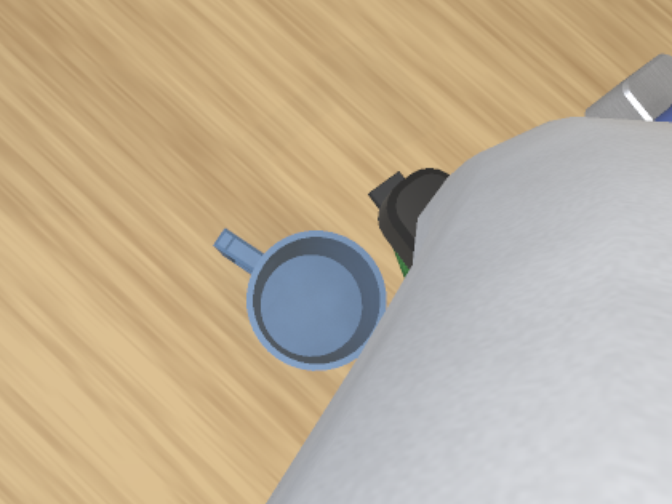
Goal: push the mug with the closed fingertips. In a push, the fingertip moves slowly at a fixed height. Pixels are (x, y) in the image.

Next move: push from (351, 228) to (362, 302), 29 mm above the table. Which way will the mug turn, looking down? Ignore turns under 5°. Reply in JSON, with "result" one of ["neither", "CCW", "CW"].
{"result": "CW"}
